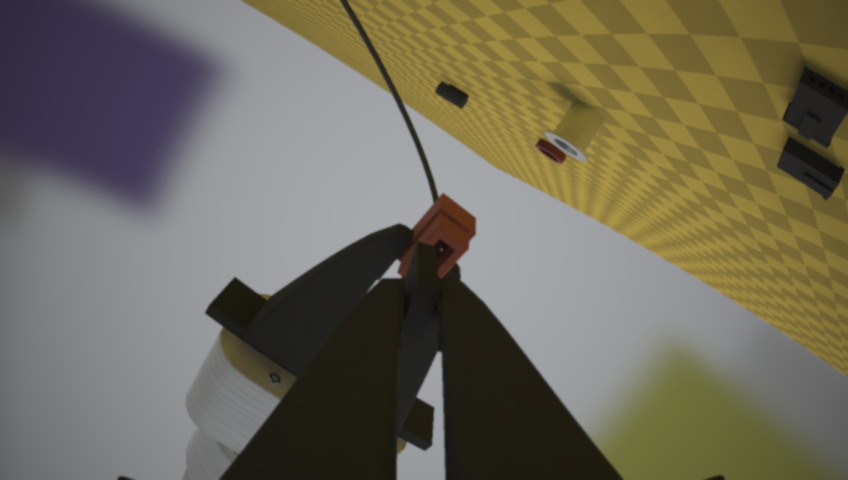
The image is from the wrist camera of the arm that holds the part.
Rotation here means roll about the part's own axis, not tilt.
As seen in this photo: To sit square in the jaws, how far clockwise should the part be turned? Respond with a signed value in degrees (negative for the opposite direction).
-17
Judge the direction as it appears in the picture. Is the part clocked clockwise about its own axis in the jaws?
yes
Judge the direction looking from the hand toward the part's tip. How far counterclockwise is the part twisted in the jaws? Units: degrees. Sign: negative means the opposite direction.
-17
